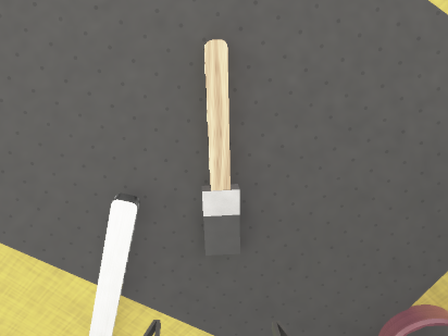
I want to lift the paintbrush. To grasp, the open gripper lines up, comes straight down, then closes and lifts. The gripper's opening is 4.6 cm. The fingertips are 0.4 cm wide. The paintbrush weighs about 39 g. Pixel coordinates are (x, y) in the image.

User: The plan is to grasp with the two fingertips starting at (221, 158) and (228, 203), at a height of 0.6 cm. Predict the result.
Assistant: A finger hits the paintbrush on the way in.
